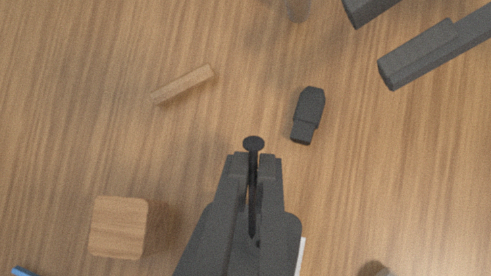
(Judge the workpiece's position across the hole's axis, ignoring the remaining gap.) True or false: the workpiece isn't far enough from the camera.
False
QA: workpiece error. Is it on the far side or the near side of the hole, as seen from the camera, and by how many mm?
Far side, 1.0 mm
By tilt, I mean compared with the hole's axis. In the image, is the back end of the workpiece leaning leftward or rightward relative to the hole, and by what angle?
Rightward, 2°
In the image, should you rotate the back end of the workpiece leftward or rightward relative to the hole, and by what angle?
Leftward, 2°
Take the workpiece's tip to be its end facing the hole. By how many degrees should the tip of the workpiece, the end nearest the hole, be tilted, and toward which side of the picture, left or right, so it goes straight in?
2° to the right
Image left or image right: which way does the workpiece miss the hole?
Image left
